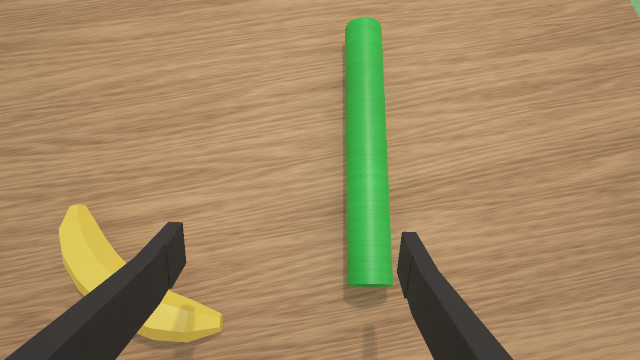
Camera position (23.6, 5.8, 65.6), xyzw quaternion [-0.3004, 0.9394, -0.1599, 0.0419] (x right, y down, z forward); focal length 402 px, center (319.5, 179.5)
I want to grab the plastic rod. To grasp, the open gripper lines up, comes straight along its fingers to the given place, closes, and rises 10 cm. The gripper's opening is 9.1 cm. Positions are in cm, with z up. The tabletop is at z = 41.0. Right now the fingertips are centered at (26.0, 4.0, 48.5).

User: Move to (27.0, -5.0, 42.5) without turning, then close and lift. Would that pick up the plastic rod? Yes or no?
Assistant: Yes
